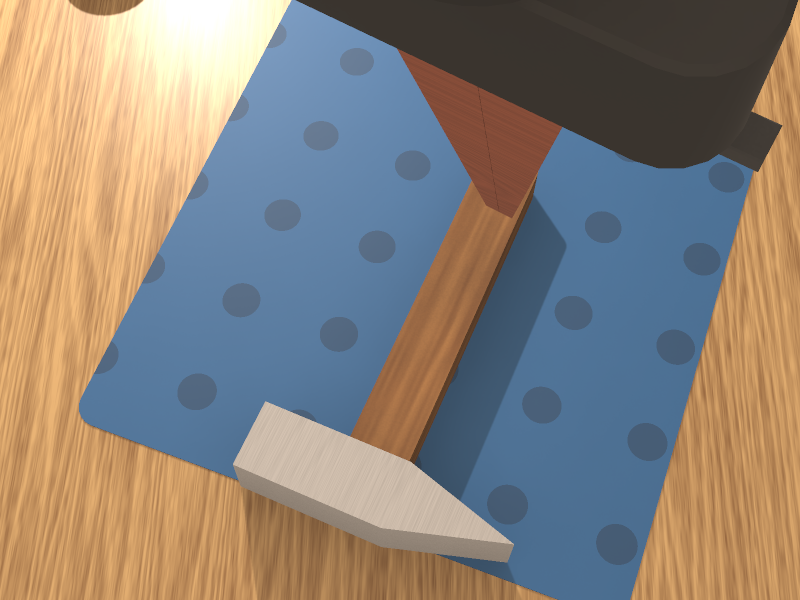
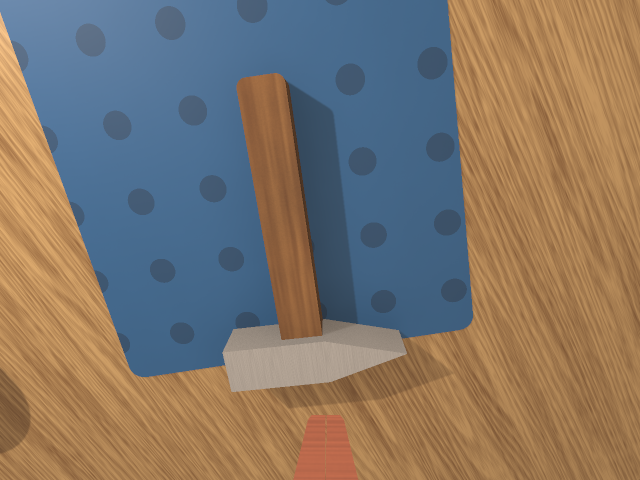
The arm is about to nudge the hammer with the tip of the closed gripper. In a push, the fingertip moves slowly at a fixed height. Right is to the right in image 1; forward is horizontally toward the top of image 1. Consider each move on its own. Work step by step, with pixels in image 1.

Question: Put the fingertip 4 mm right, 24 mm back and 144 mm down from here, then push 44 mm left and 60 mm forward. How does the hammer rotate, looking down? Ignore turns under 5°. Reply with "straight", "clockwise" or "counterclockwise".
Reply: Center of mass: (362, 471)
Path: (485, 426) to (382, 299)
Looking along the push, its line passes 54 mm right of the center of mass.
Pushing on the right turns it counterclockwise.
Answer: counterclockwise

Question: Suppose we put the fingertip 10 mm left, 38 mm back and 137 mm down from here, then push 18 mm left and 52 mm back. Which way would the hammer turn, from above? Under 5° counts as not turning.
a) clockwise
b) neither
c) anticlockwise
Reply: Center of mass: (362, 471)
Path: (454, 450) to (412, 573)
Looking along the push, its line passes 34 mm left of the center of mass.
Pushing on the left turns it clockwise.
Answer: a

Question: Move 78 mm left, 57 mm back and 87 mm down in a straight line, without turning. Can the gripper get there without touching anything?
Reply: Path of the gripper's tip: (503, 206) to (278, 456)
Height above the table: 160 mm to 73 mm
Nothing is in the way.
Answer: Yes.

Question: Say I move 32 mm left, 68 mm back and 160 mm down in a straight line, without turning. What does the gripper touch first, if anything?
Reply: Path of the gripper's tip: (503, 206) to (400, 537)
Height above the table: 160 mm to -1 mm
After 143 mm, a finger hits the hammer at (422, 495).
Answer: The hammer

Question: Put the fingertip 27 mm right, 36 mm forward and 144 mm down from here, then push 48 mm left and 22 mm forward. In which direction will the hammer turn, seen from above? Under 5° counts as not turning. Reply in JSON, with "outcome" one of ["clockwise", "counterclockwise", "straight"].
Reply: Center of mass: (362, 471)
Path: (531, 300) to (425, 257)
Looking along the push, its line passes 104 mm right of the center of mass.
Pushing on the right turns it counterclockwise.
Answer: {"outcome": "counterclockwise"}
